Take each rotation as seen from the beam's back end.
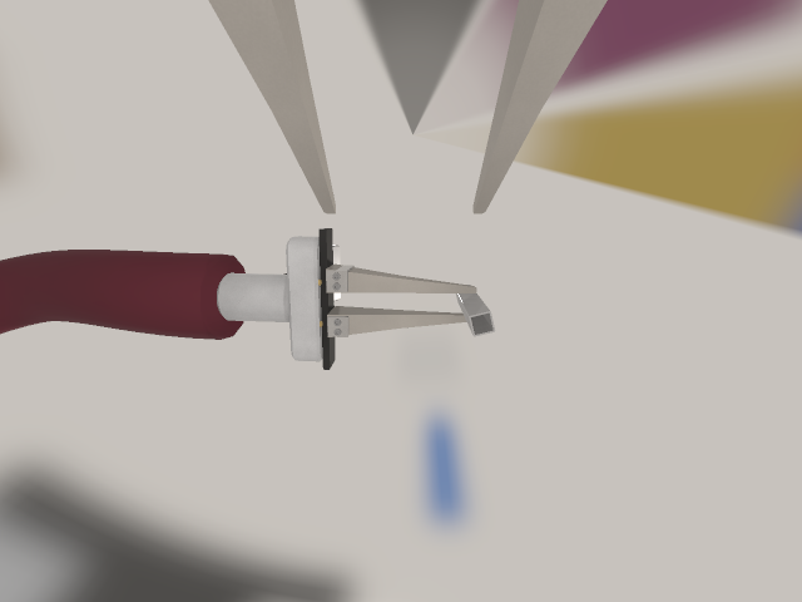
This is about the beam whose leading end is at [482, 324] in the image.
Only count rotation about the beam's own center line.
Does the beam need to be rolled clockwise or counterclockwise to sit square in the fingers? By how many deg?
16° counterclockwise
